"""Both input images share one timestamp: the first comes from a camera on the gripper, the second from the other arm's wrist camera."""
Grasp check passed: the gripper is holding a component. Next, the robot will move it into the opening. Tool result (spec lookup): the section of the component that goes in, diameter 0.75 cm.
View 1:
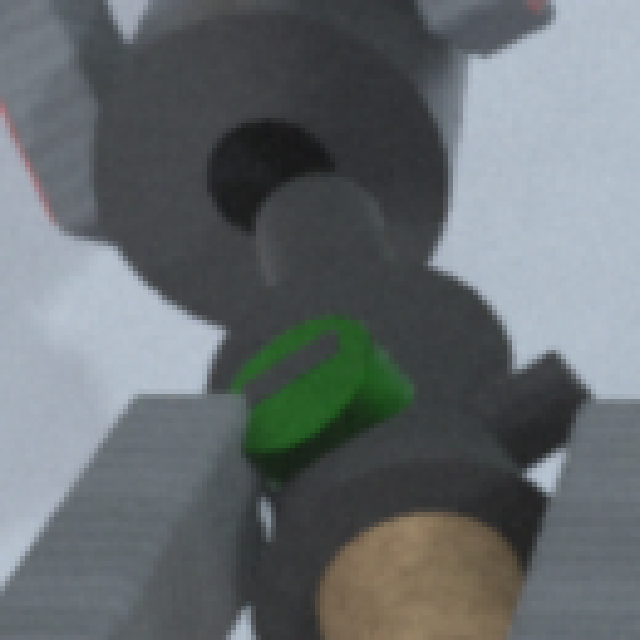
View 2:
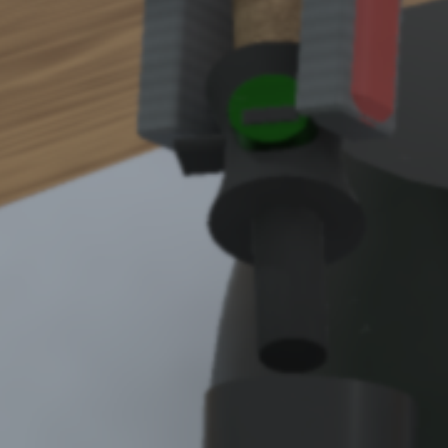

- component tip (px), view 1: (318, 225)
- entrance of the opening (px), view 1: (272, 180)
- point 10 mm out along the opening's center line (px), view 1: (253, 247)
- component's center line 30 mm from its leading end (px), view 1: (404, 536)
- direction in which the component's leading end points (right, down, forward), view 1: [-0.31, -0.61, 0.73]
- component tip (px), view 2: (293, 356)
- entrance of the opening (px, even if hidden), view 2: (312, 403)
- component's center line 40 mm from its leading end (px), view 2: (280, 58)
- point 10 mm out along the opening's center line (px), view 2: (314, 309)
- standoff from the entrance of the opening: 6 mm
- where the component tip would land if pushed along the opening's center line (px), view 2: (291, 408)
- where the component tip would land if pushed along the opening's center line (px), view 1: (326, 189)
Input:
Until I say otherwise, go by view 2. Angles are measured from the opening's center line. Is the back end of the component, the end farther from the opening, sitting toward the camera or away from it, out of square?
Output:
Away from it
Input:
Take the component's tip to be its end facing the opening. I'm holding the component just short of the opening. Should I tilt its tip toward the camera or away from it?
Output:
Away from the camera.
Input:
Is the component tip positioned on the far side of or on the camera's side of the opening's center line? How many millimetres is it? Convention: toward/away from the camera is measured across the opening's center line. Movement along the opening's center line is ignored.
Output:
far side, 3 mm
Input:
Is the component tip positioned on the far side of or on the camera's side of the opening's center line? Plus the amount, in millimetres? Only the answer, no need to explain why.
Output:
far side, 3 mm
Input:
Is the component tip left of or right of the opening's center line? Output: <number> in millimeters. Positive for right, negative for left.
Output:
-2
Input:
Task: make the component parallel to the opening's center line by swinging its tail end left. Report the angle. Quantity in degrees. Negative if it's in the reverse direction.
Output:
-4
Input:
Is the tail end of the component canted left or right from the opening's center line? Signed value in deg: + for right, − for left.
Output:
-4
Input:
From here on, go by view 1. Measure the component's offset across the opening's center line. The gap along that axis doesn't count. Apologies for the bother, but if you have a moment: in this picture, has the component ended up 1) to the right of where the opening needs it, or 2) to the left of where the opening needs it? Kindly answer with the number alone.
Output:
1
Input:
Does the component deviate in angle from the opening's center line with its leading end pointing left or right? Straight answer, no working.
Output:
left
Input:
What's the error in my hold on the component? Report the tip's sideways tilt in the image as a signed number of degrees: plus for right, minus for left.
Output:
-15°
